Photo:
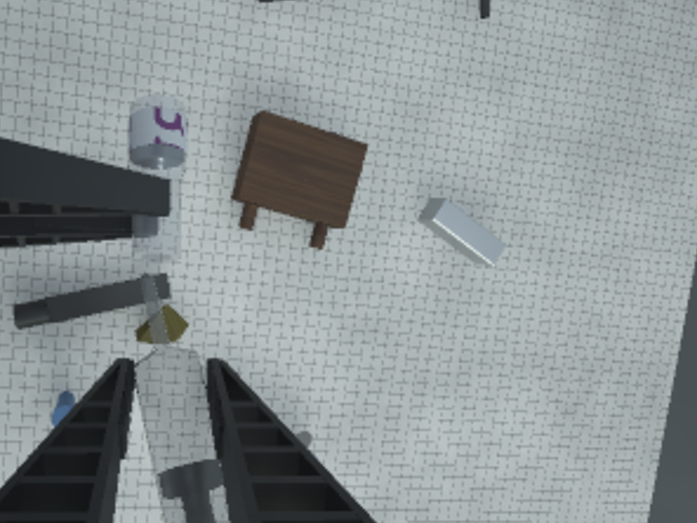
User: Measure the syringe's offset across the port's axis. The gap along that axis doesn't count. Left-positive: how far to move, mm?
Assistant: -3.0 mm
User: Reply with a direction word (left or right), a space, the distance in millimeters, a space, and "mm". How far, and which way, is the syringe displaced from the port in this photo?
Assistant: left 3.0 mm
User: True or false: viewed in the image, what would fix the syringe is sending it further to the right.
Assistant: True
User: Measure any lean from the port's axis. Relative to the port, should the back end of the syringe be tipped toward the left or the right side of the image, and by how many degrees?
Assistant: Toward the left side, 13 degrees
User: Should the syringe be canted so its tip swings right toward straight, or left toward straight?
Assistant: Right
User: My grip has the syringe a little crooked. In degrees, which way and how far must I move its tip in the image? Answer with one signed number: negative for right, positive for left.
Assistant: -13°
